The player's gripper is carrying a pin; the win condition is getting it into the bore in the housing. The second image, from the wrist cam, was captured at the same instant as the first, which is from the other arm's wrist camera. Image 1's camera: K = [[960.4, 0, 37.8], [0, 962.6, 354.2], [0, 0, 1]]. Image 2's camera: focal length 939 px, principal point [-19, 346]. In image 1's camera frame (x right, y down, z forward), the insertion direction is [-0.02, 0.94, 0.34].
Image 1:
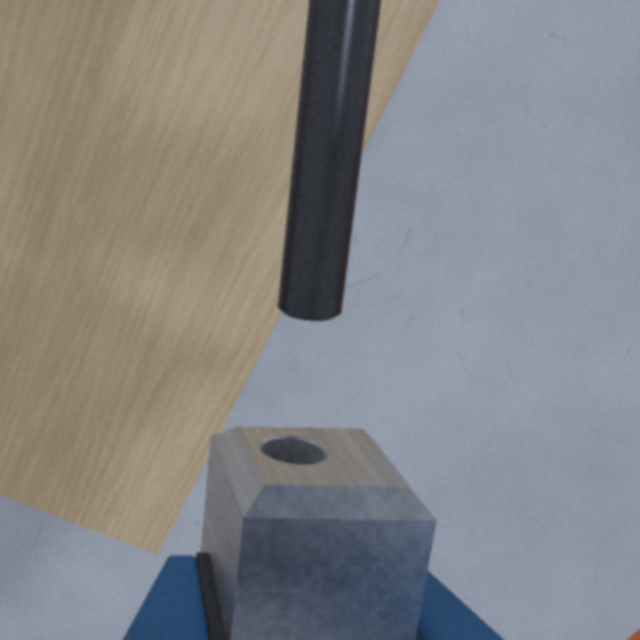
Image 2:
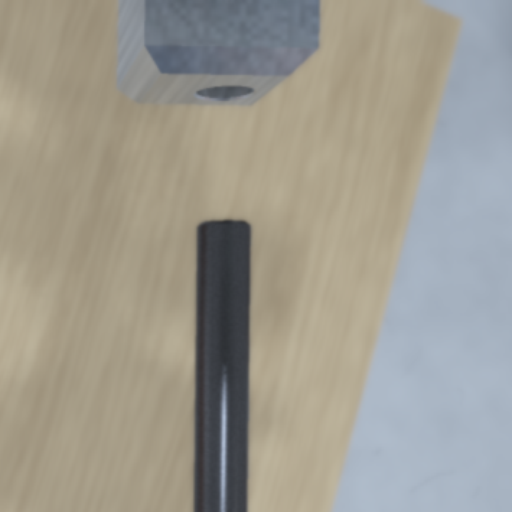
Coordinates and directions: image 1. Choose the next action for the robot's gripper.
It's lined up and straight, so slide it straight in.
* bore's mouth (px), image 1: [293, 449]
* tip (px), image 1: [308, 313]
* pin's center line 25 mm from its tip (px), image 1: [339, 47]
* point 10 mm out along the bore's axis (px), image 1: [304, 359]
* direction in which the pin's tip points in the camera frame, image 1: [-0.01, 0.94, 0.34]
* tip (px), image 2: [223, 222]
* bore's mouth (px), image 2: [225, 93]
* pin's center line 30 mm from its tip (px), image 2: [220, 479]
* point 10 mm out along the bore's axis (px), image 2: [223, 180]
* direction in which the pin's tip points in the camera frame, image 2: [0.01, -1.00, -0.02]
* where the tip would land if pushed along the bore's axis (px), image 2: [226, 93]
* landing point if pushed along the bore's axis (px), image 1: [292, 449]
